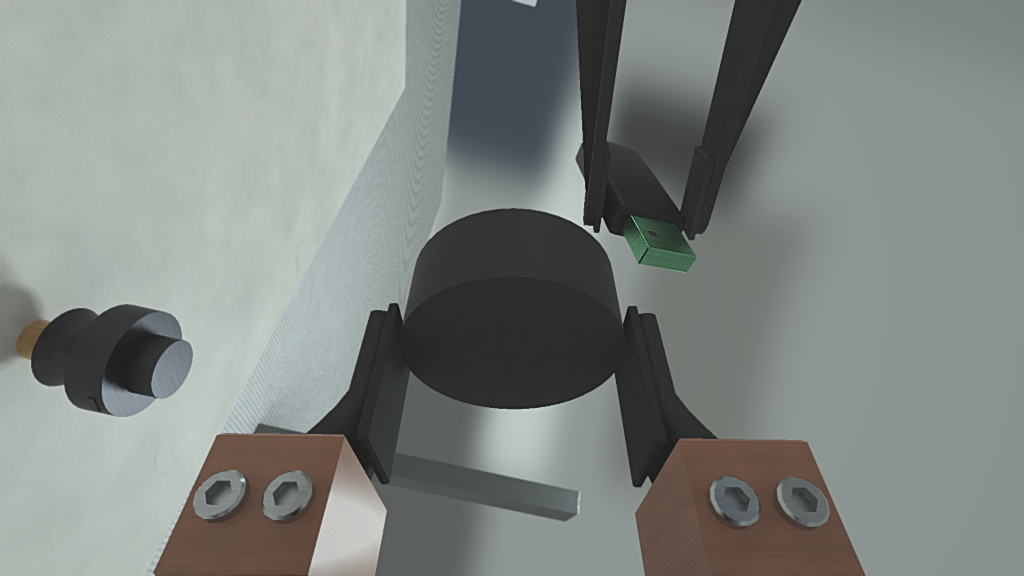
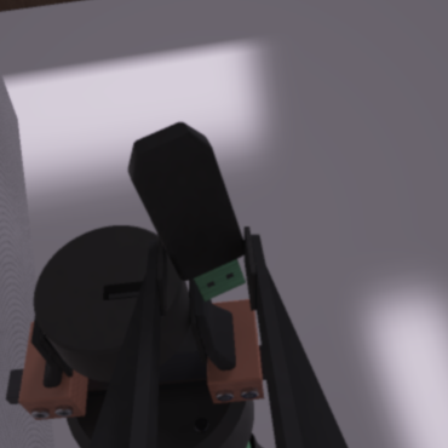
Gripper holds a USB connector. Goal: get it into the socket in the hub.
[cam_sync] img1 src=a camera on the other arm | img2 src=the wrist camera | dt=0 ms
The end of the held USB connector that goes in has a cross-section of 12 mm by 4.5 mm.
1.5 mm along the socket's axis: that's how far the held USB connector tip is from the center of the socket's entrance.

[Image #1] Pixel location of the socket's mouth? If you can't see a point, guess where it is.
[539, 274]

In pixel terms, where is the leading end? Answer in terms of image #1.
[668, 260]

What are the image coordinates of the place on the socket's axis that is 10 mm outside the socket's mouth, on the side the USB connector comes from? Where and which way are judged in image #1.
[537, 242]

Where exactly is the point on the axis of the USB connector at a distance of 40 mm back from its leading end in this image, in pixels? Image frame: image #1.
[613, 168]

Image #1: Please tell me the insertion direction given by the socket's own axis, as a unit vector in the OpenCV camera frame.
[-0.01, 0.73, -0.68]

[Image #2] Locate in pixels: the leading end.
[222, 286]

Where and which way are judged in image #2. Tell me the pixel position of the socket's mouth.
[125, 290]

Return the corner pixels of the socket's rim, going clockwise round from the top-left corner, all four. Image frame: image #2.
[103, 285], [148, 280], [147, 295], [102, 300]

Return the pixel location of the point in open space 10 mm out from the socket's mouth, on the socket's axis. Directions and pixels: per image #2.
[116, 270]

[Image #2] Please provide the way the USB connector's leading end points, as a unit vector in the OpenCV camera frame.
[0.25, 0.65, 0.72]

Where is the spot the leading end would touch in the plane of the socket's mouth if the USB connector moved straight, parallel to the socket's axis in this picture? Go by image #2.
[223, 289]

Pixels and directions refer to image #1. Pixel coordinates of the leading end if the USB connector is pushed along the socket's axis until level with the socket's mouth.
[669, 265]

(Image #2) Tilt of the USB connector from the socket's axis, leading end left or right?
right

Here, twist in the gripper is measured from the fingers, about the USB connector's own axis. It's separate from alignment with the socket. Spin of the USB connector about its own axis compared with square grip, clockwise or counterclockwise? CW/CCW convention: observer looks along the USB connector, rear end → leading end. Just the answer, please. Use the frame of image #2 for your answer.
counterclockwise

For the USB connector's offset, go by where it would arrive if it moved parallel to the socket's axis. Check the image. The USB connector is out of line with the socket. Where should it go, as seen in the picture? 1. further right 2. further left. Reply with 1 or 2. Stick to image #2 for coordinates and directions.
2

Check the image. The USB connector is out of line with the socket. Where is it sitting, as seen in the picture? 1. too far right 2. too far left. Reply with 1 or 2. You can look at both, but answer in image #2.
1

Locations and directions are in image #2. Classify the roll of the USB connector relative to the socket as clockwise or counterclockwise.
counterclockwise

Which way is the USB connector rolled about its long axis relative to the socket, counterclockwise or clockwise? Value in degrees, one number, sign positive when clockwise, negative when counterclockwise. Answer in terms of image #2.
-17.6

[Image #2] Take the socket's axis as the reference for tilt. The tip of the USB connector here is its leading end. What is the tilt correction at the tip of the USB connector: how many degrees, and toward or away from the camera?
6.7° away from the camera

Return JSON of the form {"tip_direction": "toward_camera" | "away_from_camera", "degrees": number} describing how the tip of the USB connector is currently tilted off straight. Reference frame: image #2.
{"tip_direction": "toward_camera", "degrees": 6.7}

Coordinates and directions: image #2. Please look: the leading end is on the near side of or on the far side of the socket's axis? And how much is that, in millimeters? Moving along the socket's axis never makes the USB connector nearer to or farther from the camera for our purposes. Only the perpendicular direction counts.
near side, 9.8 mm

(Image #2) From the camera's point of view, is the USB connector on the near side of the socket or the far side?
The near side.

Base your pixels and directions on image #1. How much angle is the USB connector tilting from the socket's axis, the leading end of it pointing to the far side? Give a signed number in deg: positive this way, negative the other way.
-2.8

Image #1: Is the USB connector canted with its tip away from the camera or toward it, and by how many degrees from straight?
Tip toward the camera, 2.8°
